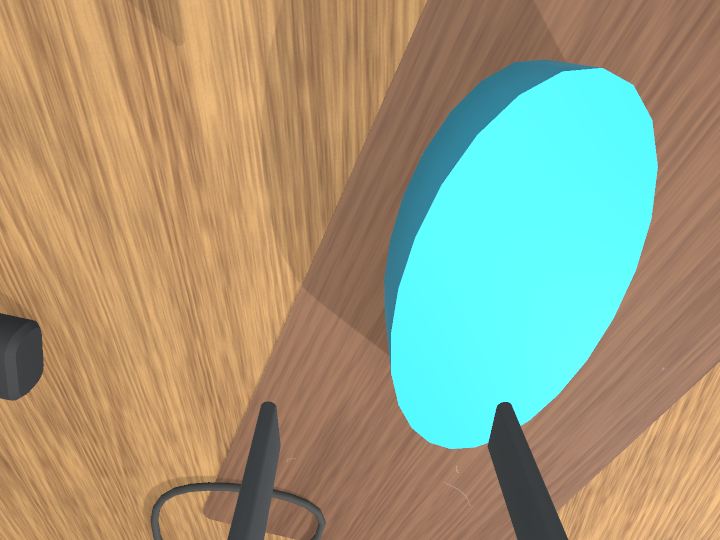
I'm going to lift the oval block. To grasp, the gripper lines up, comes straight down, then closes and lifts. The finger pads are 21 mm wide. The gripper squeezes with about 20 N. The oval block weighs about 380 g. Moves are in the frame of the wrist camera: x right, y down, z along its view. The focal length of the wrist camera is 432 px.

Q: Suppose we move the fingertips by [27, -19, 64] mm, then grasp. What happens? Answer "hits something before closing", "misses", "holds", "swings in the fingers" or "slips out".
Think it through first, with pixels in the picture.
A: Open fingertips: [367, 331] and [509, 331]
Their height above the table: 19 mm
Way in: a finger hits the oval block at [523, 382].
Answer: hits something before closing

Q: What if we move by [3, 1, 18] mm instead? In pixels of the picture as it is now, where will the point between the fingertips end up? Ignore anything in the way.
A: [391, 409]

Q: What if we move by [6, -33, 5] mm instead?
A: [404, 311]

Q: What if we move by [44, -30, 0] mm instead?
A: [535, 324]

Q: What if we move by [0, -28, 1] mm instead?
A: [385, 329]

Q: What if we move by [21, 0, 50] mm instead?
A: [430, 382]

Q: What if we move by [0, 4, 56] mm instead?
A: [377, 389]

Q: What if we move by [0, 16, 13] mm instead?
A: [383, 462]
